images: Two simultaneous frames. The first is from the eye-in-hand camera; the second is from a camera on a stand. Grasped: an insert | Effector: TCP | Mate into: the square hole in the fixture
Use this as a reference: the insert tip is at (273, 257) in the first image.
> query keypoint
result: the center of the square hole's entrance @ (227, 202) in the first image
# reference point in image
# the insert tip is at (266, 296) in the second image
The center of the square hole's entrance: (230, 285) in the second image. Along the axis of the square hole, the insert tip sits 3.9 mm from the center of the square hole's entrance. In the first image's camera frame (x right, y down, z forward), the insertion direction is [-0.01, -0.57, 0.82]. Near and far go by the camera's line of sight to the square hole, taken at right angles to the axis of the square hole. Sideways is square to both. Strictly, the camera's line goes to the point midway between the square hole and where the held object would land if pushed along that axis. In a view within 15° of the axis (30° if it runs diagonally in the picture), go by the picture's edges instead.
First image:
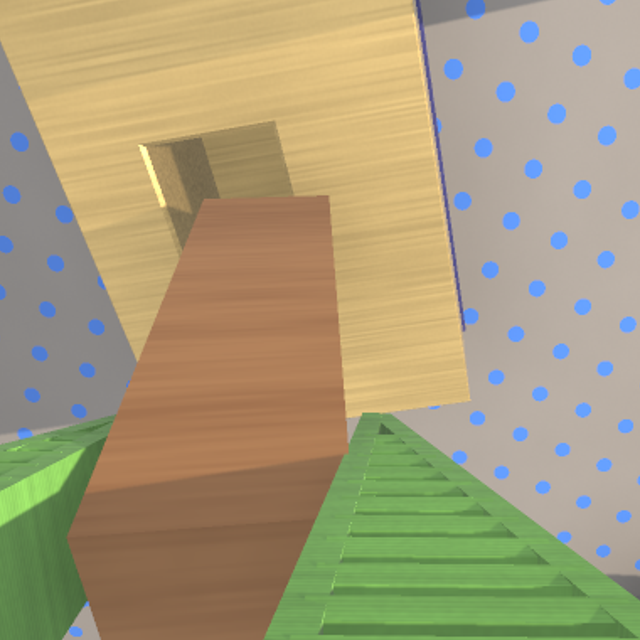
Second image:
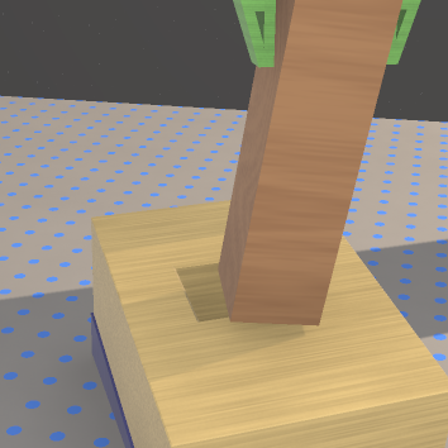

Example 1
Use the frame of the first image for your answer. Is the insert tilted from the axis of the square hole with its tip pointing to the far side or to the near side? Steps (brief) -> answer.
If it were straight, the insert would be seen about 24° from end-on
It's seen about 20° from end-on
Its tail end leans 24 - 20 = 4° to the near side, so its tip points to the far side
=> far side
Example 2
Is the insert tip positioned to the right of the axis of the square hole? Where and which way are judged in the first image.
yes
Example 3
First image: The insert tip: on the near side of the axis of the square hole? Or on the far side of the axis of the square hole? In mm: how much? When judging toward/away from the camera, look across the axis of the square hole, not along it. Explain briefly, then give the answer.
The first image: tip at (273, 257), square hole at (227, 202)
The second image: tip at (266, 296), square hole at (230, 285)
Let g be the gap along the axis, d the offset away from the first image's camera, and s the offset to the right in the first image
s ≈ 15.2 mm
In the first image it looks 4.3 mm out along the axis: 0.37 g + 0.92 d - 0.1 s = 4.3
In the second image it looks -2.8 mm out along the axis: 0.8 g - 0.55 d - 0.22 s = -2.8
Solving: g = 3.9 mm, d = 4.7 mm
=> 4.7 mm to the far side
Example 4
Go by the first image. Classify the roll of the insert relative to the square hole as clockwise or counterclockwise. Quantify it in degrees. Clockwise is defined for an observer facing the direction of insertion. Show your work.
Across its tip, its midline runs from (212, 259) to (332, 254)
Matched to the square hole, that would run from (215, 268) to (331, 245)
So it's rolled about 9° clockwise
=> 9 deg clockwise
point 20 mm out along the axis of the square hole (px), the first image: (208, 230)
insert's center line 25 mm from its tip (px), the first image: (268, 297)
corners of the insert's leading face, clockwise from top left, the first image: (203, 199), (329, 195), (336, 309), (221, 314)
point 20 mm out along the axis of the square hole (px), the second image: (233, 236)
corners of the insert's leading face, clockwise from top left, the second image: (217, 269), (300, 273), (319, 325), (230, 321)
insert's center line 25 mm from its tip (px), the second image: (281, 232)
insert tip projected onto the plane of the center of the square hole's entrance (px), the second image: (266, 306)
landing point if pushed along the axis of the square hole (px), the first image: (275, 251)
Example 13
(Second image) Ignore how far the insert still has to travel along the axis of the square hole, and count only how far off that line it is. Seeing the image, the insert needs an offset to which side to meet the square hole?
The left
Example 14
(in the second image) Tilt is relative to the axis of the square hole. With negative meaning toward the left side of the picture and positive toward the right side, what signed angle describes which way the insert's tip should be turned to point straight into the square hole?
+6°
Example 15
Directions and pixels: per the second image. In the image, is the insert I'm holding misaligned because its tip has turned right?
No
